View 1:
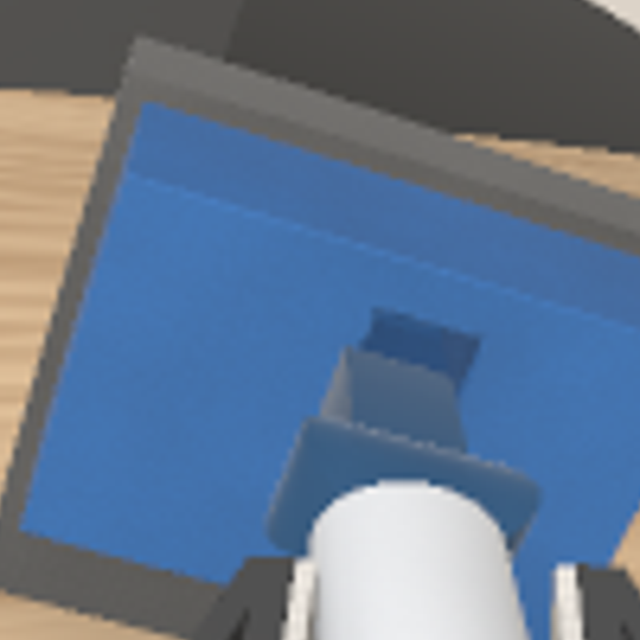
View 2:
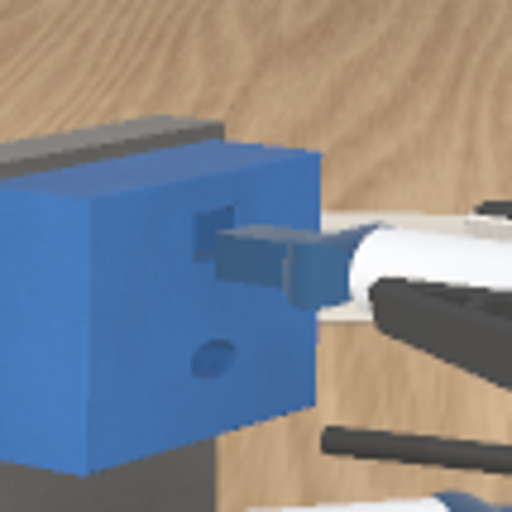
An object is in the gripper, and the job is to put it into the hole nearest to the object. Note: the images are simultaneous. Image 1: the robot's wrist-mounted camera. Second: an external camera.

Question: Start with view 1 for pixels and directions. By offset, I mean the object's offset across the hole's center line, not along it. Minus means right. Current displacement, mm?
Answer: 4.0 mm
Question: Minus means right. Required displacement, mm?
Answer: -4.0 mm
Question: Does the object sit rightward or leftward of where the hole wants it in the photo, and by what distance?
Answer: Leftward, 4.0 mm
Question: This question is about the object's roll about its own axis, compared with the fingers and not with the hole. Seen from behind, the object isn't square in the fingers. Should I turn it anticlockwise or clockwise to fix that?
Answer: anticlockwise
